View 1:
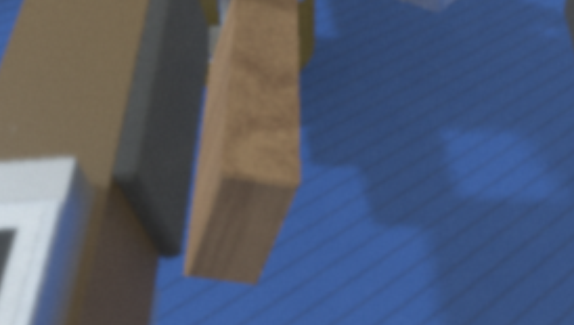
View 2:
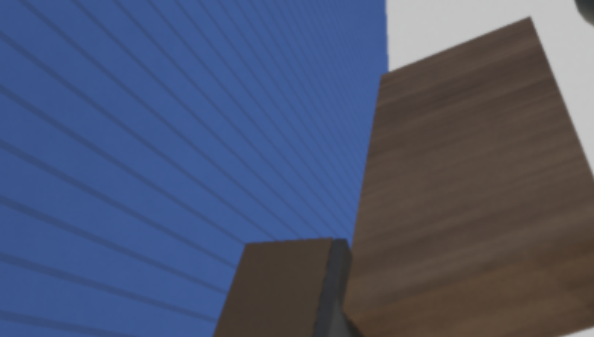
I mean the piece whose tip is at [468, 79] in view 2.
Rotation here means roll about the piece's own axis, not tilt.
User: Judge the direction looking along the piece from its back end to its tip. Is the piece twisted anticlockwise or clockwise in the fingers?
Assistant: anticlockwise
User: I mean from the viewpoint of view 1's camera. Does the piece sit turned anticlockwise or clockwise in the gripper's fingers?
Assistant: clockwise
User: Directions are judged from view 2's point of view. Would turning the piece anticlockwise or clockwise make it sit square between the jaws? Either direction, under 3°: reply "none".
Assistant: clockwise
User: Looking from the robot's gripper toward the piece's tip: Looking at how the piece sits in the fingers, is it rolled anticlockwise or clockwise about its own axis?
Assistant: anticlockwise
